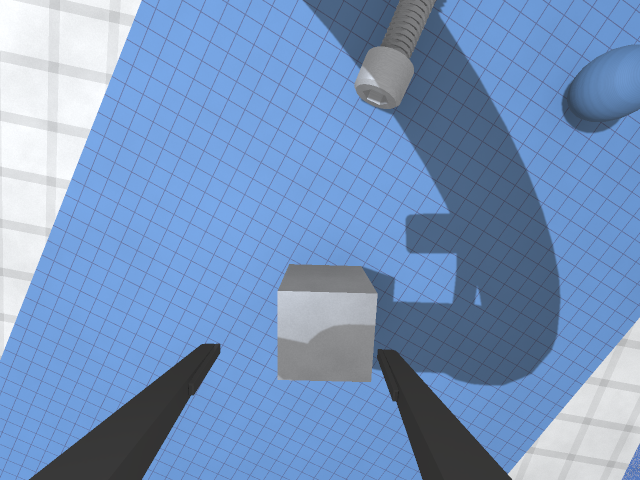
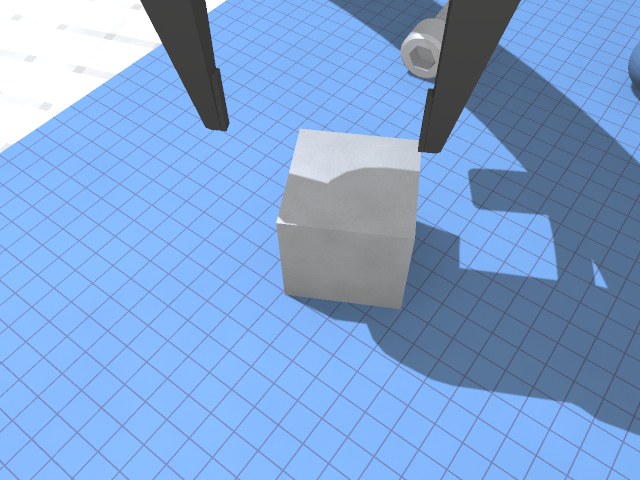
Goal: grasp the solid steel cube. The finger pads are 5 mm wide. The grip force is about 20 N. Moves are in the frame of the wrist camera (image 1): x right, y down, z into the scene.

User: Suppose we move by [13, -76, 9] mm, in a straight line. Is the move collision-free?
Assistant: Yes

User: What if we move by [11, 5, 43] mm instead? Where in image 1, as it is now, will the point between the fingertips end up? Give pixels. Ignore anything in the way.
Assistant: [321, 330]

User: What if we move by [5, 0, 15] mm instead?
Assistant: [311, 338]

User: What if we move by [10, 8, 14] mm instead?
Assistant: [318, 354]

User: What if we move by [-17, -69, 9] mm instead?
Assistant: [268, 211]

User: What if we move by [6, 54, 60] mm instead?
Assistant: [314, 388]

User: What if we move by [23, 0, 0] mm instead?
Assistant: [345, 350]
